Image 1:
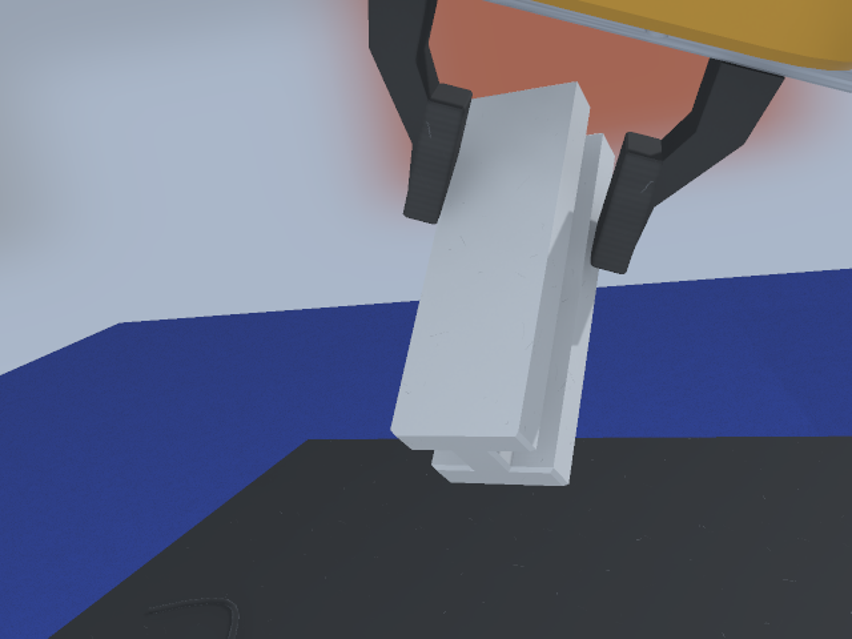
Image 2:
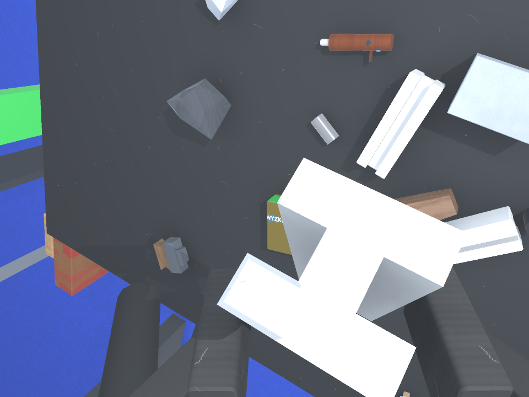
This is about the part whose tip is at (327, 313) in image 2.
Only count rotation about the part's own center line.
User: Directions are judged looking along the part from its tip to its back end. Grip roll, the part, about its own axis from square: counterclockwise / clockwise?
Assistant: counterclockwise

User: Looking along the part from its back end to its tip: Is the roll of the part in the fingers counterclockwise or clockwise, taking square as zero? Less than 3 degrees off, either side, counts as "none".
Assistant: clockwise

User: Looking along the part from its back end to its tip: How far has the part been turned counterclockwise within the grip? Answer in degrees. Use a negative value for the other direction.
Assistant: -30.7

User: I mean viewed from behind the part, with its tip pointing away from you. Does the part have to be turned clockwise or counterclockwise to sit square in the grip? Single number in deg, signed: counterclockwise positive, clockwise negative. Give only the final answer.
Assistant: +30.7
